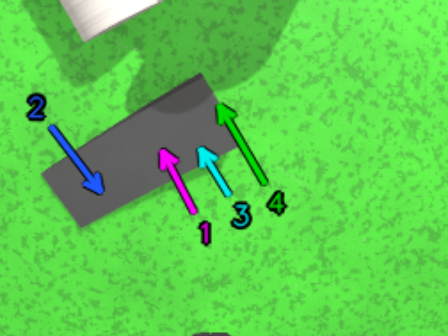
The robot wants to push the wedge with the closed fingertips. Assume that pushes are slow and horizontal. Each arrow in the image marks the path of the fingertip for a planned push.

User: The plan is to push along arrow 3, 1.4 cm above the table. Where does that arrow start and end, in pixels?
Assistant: From [228, 194] to [201, 149]

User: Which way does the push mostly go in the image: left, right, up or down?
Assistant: up

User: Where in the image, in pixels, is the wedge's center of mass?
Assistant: [157, 142]

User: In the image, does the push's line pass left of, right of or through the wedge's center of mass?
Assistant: Right of it

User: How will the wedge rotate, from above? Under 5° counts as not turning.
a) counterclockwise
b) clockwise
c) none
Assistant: a
